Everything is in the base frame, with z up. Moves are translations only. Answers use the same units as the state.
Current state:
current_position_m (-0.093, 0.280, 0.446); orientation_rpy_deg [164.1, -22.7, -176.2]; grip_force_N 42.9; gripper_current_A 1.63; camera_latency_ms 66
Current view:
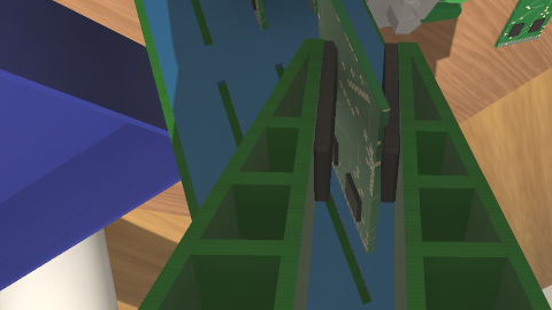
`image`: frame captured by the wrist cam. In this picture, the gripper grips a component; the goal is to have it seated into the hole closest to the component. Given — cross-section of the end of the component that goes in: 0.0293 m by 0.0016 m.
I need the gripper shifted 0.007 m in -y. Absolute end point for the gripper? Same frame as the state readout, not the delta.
(-0.093, 0.273, 0.446)
